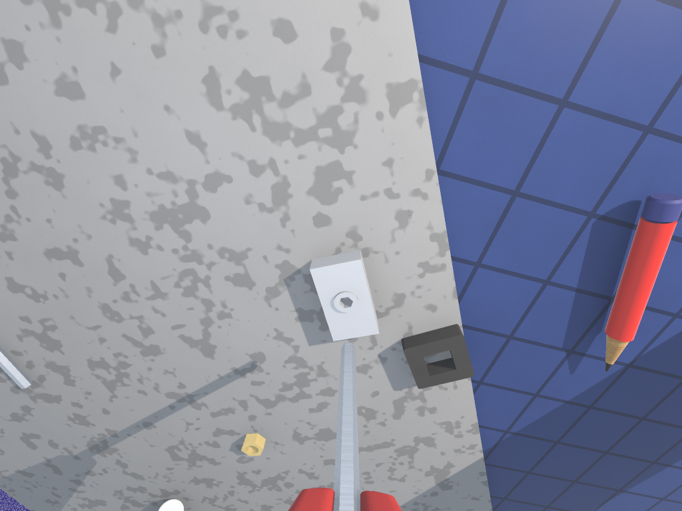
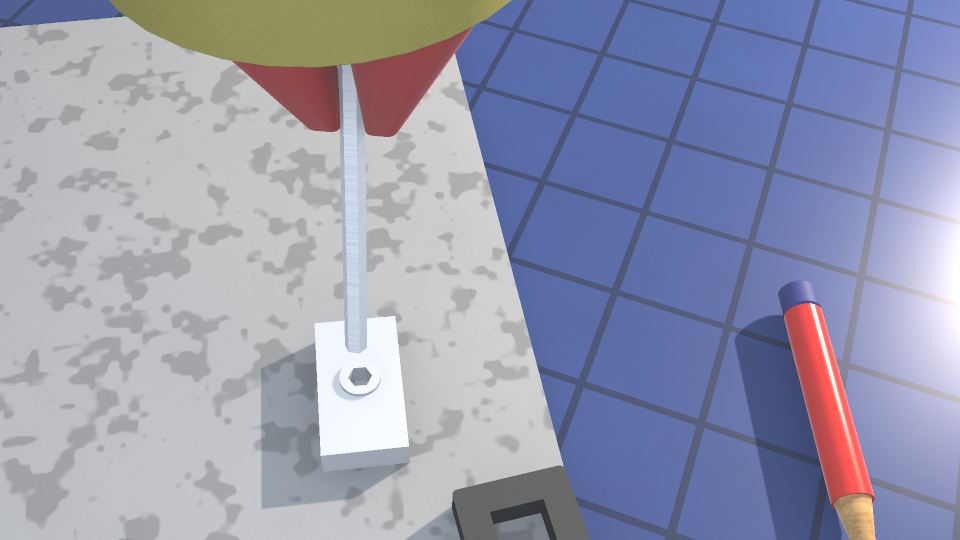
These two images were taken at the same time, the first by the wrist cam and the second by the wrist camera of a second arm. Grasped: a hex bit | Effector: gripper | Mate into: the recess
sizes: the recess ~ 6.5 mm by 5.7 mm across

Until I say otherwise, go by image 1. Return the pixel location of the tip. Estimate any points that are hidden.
(348, 347)

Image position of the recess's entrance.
(346, 302)

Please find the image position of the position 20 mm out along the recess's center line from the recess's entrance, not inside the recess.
(345, 332)

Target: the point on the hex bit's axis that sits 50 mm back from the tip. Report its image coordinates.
(347, 447)

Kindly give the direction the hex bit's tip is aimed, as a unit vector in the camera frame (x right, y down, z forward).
[0.03, -0.22, 0.98]

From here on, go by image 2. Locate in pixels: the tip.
(356, 347)

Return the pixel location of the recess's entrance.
(360, 376)

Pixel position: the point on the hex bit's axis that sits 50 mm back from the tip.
(353, 176)

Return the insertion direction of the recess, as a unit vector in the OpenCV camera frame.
[-0.03, 0.61, 0.79]

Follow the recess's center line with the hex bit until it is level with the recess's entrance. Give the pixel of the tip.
(361, 394)

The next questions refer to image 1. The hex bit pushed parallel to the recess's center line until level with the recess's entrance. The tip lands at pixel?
(348, 312)

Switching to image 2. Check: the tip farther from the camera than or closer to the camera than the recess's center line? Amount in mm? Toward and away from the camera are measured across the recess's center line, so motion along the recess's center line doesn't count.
Closer, 6 mm

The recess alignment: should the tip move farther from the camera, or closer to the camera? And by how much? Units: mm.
Farther, 6 mm

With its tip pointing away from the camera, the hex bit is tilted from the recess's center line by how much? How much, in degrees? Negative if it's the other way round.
-14

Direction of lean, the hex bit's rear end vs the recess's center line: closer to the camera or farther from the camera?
Farther

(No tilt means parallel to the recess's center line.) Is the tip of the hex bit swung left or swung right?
It's swung left.

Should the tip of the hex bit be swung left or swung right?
It should be swung right.

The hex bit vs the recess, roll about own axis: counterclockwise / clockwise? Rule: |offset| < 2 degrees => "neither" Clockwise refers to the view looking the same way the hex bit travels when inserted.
Clockwise

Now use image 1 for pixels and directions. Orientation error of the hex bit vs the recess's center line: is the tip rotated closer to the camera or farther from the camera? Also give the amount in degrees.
Farther, 15 degrees

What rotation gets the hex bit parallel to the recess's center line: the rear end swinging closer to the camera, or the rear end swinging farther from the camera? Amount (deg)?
Farther, 15 degrees

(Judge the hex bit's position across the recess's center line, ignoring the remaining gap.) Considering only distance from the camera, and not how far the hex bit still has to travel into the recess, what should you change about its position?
Move it closer to the camera

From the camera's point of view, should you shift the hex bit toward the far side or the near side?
The near side
